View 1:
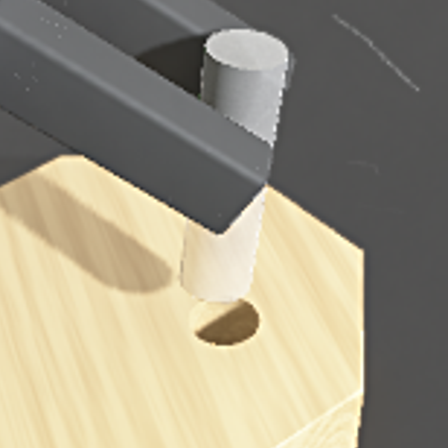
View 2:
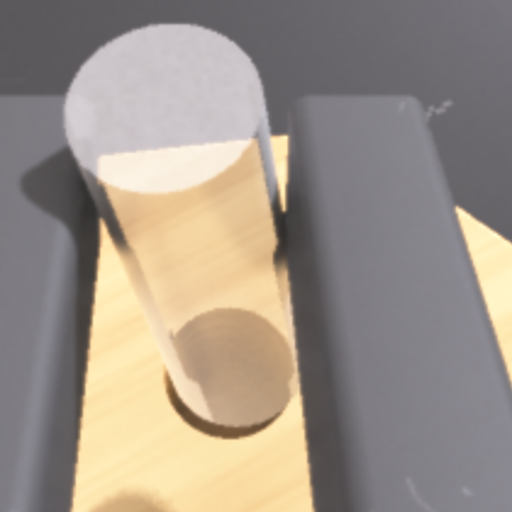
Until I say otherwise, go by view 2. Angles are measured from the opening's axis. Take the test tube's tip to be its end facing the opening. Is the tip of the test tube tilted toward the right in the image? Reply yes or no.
yes
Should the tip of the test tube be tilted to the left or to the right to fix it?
The tip should be tilted to the left.
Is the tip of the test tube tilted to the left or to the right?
The tip is tilted to the right.
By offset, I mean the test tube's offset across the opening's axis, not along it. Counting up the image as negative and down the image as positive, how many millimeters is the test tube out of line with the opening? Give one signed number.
+2 mm
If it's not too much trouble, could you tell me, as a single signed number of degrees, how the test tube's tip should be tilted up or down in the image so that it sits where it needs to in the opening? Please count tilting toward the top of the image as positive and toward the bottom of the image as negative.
+5°
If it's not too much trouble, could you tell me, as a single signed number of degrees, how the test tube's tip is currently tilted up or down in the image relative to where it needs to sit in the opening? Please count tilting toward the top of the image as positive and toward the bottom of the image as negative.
-5°
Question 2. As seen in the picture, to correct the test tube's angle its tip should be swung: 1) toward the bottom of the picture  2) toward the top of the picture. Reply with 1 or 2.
2
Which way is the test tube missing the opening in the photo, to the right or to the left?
It's missing it to the right.
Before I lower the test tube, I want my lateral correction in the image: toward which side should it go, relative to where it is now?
The left.
